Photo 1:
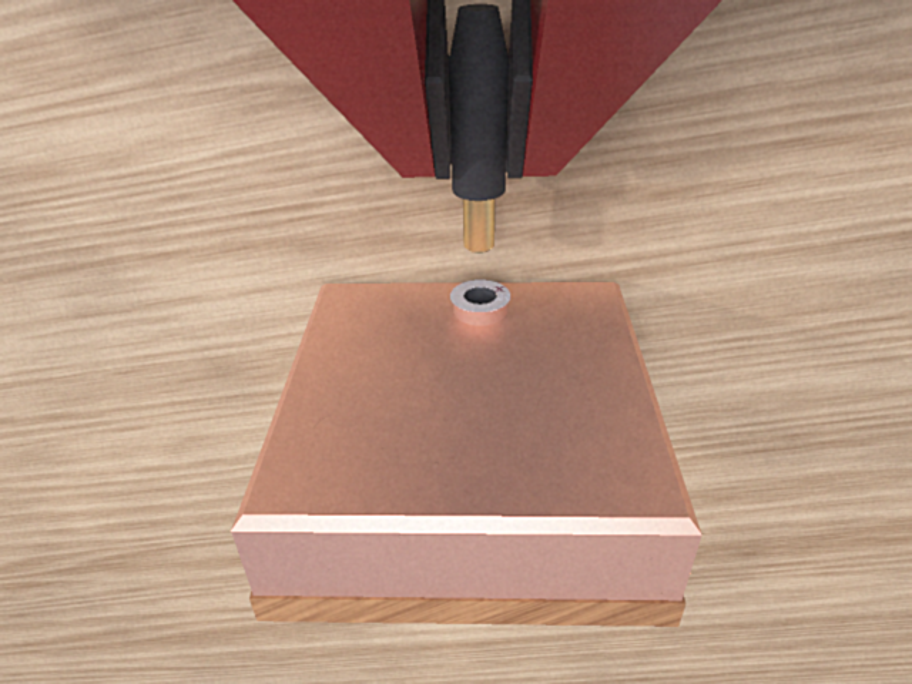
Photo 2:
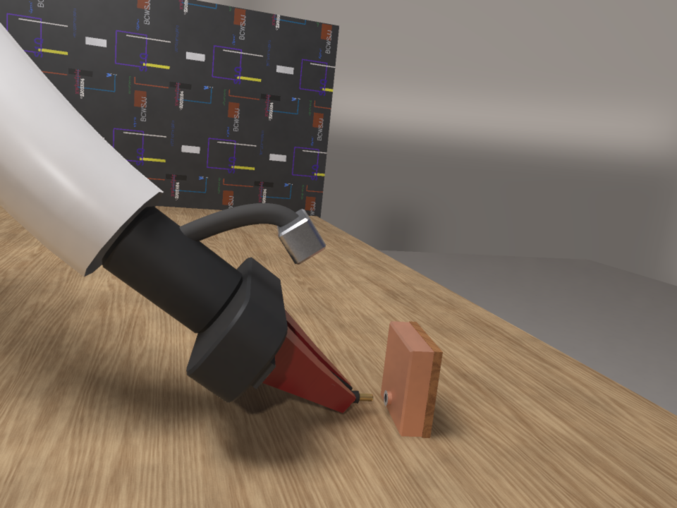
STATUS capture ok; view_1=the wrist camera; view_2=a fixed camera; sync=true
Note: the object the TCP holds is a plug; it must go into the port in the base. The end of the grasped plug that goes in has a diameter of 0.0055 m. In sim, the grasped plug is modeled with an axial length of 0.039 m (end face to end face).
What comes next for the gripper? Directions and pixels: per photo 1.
It's lined up and straight, so push it straight in.
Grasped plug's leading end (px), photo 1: (479, 248)
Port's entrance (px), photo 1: (480, 295)
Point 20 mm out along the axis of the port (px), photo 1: (480, 194)
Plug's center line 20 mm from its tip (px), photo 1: (478, 136)
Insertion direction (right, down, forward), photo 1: [0.02, 0.81, 0.59]
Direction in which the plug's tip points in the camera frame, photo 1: [0.02, 0.81, 0.59]
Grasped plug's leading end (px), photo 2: (372, 397)
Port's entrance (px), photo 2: (385, 398)
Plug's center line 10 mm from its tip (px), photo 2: (359, 397)
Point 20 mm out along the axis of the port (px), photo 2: (359, 397)
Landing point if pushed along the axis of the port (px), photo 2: (385, 397)
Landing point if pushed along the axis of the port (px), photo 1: (479, 296)
